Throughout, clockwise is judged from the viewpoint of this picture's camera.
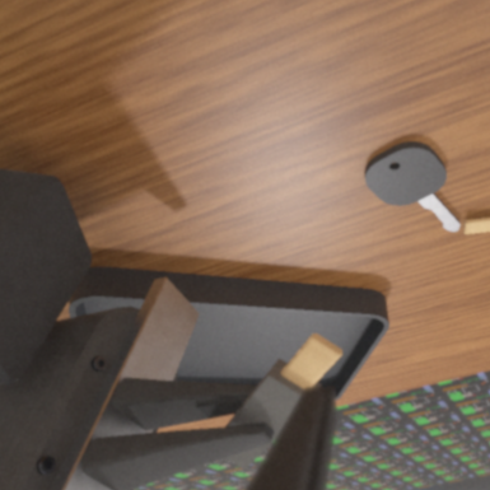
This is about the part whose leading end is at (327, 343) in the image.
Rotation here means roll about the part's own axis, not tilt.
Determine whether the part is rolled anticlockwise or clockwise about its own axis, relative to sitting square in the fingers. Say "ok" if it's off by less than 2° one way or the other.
Clockwise

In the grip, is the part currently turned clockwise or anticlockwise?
Clockwise
